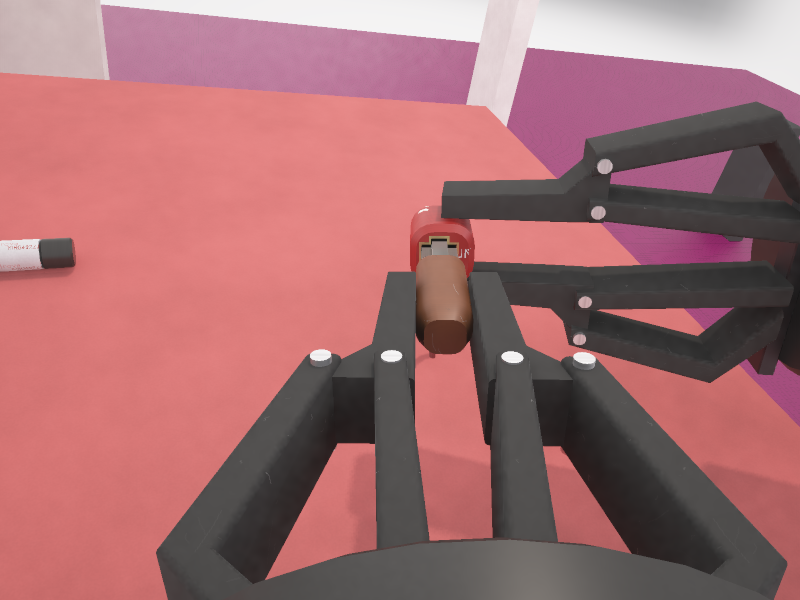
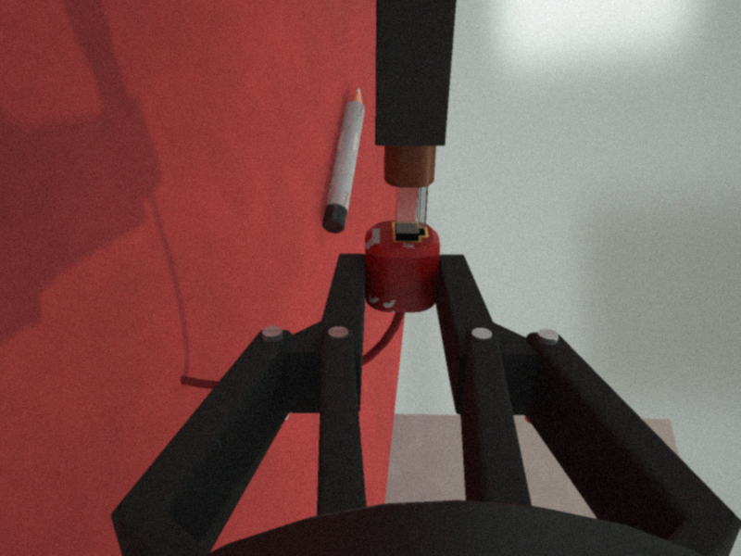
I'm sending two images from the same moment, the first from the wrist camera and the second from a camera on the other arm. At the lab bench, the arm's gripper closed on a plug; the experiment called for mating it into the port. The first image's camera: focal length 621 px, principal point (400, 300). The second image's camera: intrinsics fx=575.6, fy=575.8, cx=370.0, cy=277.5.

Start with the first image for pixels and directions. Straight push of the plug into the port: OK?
Yes. It's lined up and straight, so push it straight in.
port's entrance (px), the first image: (438, 253)
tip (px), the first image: (438, 256)
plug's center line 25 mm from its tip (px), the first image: (441, 289)
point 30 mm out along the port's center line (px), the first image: (441, 293)
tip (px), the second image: (406, 225)
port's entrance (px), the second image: (406, 231)
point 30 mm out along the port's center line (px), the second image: (410, 134)
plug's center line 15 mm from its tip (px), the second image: (408, 178)
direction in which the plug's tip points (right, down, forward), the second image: [0.00, 0.85, 0.52]
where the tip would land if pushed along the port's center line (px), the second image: (406, 231)
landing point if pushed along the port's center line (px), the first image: (438, 253)
